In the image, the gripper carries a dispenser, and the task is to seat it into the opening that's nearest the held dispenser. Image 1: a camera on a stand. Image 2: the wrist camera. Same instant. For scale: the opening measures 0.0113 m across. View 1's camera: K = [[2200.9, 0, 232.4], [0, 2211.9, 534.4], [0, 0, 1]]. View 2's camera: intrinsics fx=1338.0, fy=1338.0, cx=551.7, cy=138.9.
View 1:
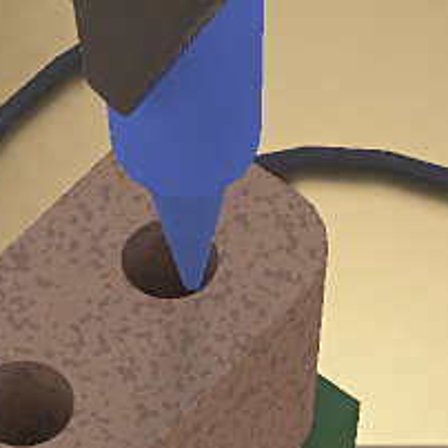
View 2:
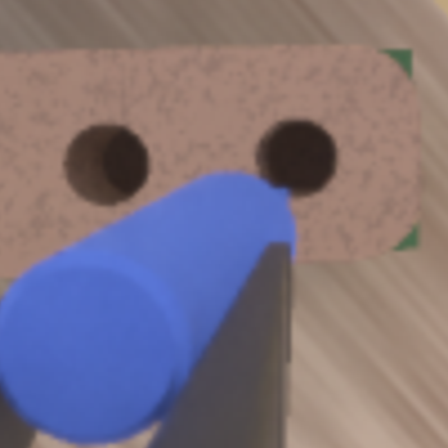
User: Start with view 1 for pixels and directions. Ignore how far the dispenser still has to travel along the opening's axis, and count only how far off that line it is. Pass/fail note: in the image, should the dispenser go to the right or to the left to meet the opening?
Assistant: To the left
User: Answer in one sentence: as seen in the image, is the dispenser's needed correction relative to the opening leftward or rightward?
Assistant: Its needed correction is leftward.
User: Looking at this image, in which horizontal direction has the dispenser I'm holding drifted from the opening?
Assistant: To the right.
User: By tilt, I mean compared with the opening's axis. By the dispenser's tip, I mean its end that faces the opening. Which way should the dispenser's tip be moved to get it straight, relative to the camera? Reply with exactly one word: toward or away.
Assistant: toward
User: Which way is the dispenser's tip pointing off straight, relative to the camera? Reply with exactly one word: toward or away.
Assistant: away
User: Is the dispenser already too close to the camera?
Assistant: Yes
